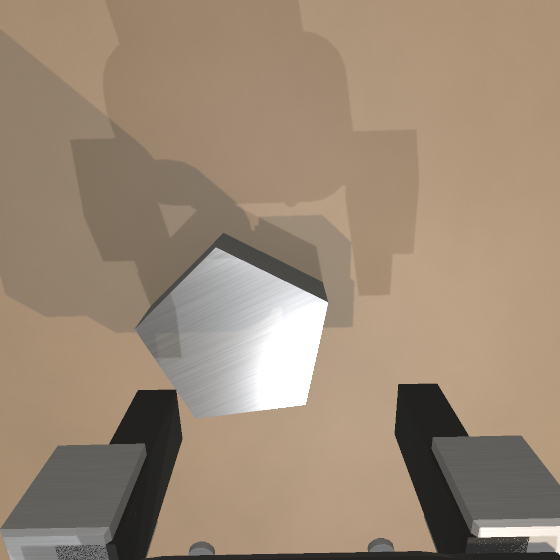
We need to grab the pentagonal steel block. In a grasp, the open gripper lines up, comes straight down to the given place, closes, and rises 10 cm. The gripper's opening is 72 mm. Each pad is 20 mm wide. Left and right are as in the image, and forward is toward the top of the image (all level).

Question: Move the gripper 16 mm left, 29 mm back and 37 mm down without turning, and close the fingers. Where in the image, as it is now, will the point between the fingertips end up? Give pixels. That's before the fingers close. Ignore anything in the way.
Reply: [249, 414]

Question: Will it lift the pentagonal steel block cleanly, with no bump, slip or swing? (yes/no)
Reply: no
